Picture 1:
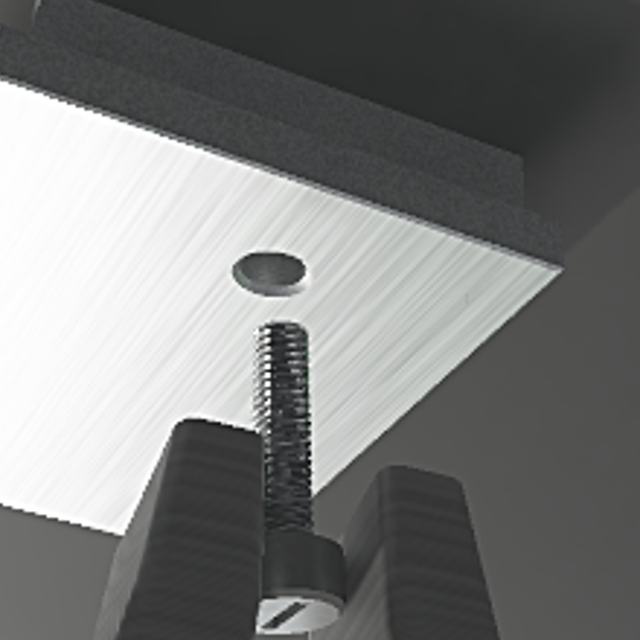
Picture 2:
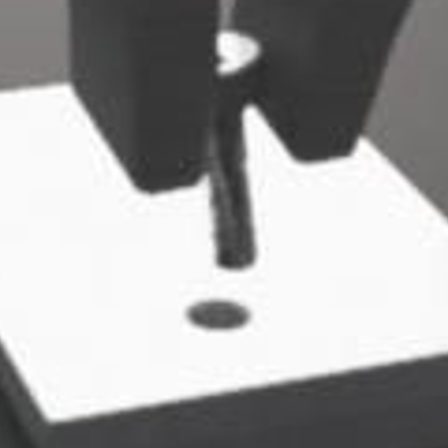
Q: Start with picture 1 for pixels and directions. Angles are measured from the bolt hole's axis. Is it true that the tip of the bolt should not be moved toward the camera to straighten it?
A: Yes

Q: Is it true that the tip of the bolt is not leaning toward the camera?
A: No

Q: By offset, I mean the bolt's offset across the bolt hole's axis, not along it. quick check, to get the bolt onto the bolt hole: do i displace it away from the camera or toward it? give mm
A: away from the camera, 4.5 mm

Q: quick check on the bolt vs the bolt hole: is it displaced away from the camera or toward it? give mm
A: toward the camera, 4.5 mm

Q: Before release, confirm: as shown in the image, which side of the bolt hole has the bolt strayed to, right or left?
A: Right

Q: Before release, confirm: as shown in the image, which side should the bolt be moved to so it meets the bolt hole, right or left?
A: Left

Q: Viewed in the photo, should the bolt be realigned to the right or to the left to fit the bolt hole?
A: Left

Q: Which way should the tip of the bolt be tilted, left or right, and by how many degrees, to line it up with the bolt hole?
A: Right, 5.8 degrees

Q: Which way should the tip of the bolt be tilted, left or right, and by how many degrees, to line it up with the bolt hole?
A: Right, 5.8 degrees

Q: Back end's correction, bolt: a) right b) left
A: b
